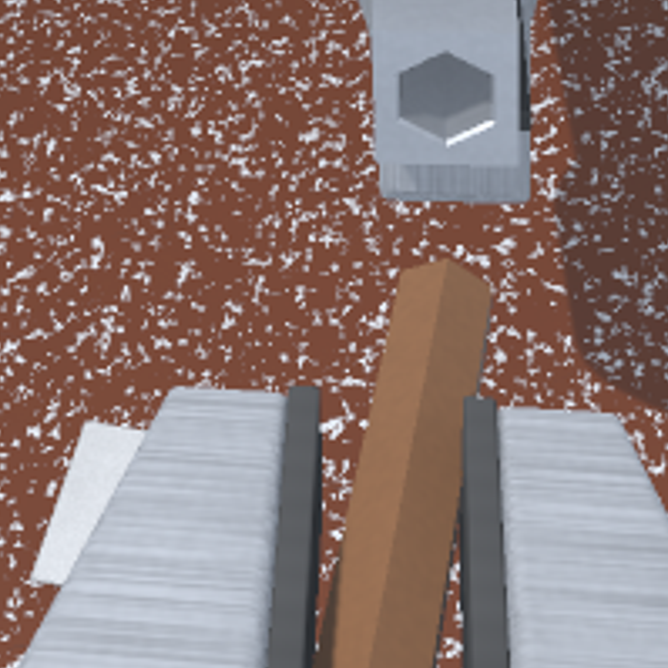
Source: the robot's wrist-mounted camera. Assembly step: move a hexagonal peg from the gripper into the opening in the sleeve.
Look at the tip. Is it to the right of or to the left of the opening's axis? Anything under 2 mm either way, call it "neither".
neither
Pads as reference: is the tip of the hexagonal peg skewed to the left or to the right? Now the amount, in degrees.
right, 9°
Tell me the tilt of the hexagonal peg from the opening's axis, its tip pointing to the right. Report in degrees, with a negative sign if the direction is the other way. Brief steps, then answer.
Tip at [445, 297]
20 mm back along its center line: [400, 537]
If it were straight, that would be at [451, 542]
The difference has a component of 50.9 px to the left
At about 17.16 px/mm, that's 50.9 / 17.16 = 3.0 mm
Its rear end leans asin(3.0 / 20) = 9° that way, so its tip points to the right
So: +9
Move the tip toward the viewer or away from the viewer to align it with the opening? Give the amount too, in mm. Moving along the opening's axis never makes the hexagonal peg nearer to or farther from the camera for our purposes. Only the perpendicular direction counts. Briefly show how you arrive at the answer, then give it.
Tip at [445, 297], opening at [445, 99]
Gap along the axis ≈ 12.2 mm
Pushed straight in, it lands at [443, 179]
Its miss has a component of 80.7 px away from the viewer
Scale that way ≈ 11.16 px/mm
Offset = 80.7 / 11.16 = 7.2 mm
So: toward, 7.2 mm
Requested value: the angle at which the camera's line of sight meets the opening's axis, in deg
37°
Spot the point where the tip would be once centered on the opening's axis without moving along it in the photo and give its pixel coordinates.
[448, 211]
